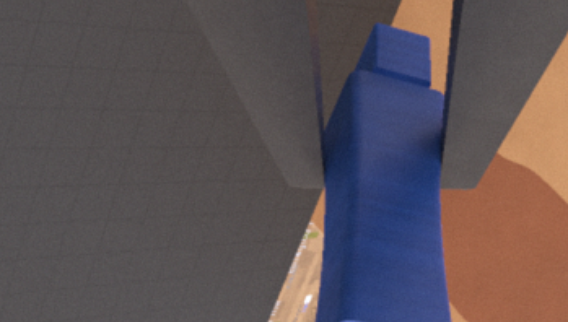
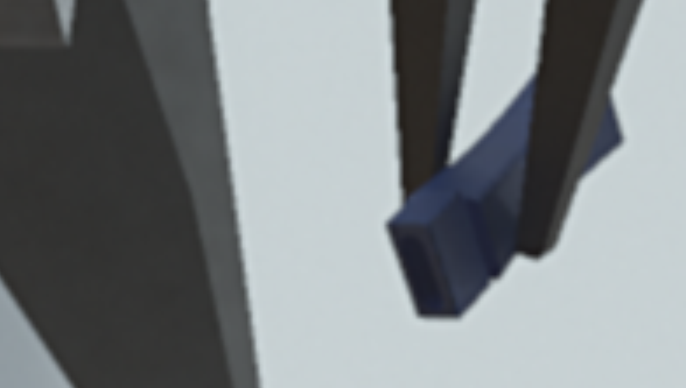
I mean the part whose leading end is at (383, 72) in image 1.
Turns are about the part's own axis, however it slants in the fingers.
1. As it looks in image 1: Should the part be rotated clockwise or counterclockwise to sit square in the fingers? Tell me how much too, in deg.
18.7° counterclockwise
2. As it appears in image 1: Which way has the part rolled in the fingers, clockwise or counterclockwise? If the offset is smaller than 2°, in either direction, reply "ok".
Clockwise
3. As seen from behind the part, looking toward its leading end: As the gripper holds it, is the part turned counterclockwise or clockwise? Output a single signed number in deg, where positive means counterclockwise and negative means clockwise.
-18.7
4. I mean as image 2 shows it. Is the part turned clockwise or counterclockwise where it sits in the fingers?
Counterclockwise
